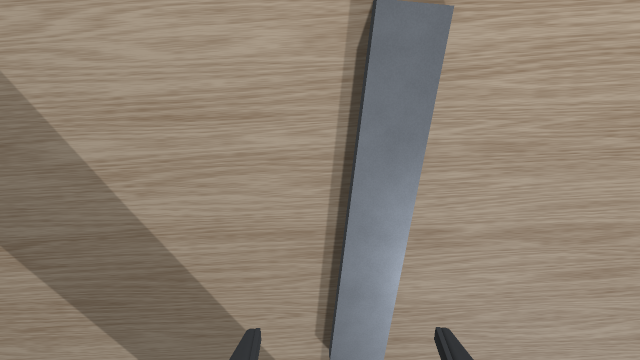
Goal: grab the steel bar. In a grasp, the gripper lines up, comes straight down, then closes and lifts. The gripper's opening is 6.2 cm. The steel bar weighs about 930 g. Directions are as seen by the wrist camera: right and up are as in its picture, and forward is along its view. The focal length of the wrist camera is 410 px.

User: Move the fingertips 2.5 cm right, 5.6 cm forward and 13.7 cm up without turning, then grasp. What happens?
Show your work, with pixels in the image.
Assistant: Open fingertips: [328, 13] and [453, 13]
Their height above the table: 0.7 cm
Way in: clear.
The fingers overlap it by 0.7 cm from their tips.
Width at the pads: 3.7 cm
Once gripped, the pads press on it head-on.
Weight: about 930 g
Center of mass: [378, 214], 11.3 cm horizontally from the middle of where it's gripped
That's more twist than the pads can resist.
Answer: It swings in the fingers, since they grip too far from its center of mass.

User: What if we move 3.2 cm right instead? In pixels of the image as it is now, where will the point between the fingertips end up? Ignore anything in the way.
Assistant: [436, 333]

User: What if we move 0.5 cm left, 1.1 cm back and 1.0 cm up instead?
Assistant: [335, 313]
